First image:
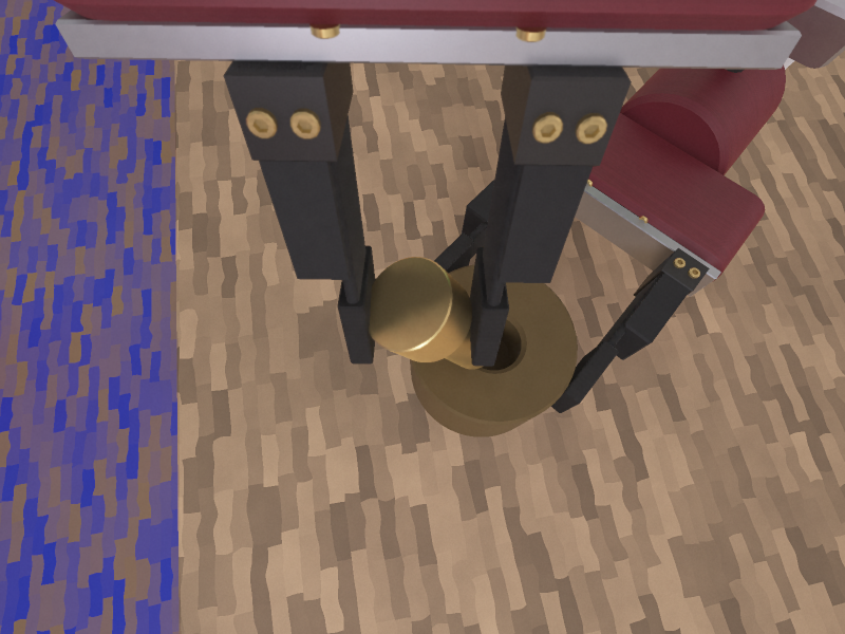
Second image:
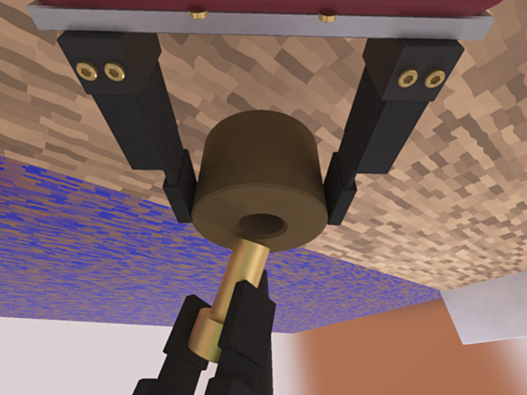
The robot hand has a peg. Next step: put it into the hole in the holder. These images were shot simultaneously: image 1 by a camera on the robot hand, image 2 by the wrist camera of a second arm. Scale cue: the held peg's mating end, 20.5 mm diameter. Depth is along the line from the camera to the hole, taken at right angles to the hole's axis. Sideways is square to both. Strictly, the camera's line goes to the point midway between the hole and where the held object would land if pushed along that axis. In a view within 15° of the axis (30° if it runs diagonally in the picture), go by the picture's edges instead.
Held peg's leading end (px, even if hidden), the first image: (474,346)
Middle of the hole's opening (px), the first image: (493,340)
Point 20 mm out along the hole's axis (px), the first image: (500,325)
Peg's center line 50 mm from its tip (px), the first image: (423,313)
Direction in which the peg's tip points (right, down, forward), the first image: [0.45, 0.28, 0.85]
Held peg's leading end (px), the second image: (254,240)
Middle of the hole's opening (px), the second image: (261,227)
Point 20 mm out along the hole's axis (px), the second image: (260,260)
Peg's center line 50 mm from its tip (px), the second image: (224,328)
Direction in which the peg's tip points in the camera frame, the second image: [0.32, -0.92, 0.24]
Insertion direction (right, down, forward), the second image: [0.01, -0.82, 0.58]
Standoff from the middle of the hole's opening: 3.9 mm
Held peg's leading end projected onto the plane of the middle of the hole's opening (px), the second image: (254,234)
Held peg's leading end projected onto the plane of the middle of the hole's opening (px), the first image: (473,349)

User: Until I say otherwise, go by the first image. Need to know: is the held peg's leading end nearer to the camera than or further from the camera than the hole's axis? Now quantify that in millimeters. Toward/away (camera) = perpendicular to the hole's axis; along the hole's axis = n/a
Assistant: Nearer, 7.5 mm

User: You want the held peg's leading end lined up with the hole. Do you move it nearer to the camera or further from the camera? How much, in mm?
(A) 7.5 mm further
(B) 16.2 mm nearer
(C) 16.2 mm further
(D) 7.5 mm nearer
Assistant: A

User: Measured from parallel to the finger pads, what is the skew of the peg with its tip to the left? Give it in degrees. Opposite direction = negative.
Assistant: -27

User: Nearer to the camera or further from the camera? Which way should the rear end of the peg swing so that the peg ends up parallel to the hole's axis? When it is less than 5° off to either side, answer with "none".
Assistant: Further

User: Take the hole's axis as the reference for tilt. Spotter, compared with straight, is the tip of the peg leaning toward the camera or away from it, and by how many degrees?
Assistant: Away from the camera, 15°

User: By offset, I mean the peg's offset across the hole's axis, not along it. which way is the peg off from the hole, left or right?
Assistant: left

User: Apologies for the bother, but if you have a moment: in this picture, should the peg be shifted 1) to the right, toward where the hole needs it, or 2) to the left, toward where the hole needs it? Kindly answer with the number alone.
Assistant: 1

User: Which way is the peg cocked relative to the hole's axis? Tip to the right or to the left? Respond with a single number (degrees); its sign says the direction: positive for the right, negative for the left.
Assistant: 23
